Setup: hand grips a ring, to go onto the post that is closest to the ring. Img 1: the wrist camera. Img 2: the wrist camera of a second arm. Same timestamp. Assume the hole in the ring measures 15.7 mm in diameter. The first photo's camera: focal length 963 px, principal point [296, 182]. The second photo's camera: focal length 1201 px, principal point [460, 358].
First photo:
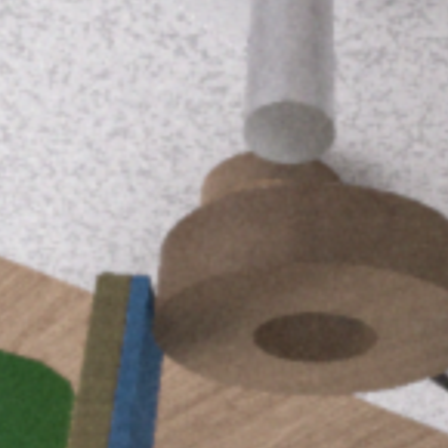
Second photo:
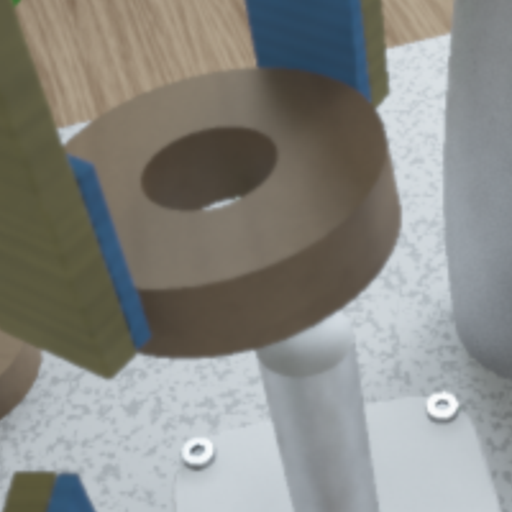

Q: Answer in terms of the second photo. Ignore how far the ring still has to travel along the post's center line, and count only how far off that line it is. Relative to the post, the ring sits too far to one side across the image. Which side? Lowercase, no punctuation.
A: left
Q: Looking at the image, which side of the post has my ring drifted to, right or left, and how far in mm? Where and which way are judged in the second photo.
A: Left, 6 mm
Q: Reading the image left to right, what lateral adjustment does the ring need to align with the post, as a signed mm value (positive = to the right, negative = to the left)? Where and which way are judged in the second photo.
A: +6 mm
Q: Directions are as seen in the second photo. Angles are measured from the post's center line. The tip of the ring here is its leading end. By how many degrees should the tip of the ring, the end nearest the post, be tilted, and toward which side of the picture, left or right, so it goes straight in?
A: 4° to the left
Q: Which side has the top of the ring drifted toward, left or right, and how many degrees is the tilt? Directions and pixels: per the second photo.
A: Left, 4°
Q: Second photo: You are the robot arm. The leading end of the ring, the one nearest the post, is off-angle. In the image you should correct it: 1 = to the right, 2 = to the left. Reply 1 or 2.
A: 2
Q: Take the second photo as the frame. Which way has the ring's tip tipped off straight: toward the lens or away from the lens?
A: Toward the lens, by 5°.
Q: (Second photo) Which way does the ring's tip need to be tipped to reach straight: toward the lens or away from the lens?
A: Away from the lens, by 5°.
